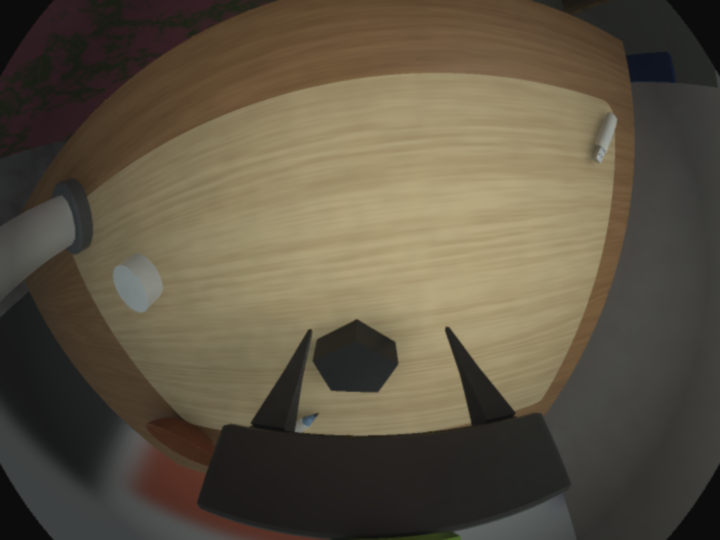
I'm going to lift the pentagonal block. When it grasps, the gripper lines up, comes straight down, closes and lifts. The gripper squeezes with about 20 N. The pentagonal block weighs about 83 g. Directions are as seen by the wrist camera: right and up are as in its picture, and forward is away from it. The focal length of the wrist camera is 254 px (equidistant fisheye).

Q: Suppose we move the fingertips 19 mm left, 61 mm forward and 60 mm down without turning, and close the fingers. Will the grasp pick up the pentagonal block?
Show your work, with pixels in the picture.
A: Open fingertips: (307, 373) and (403, 373)
Their height above the table: 8 mm
Way in: clear.
The fingers overlap it by 19 mm from their tips.
Width at the pads: 47 mm
Once gripped, the pads press on it about 20° from head-on.
Weight: about 83 g
Center of mass: (355, 360), 27 mm horizontally from the middle of where it's gripped
The pads can hold that.
Answer: Yes.
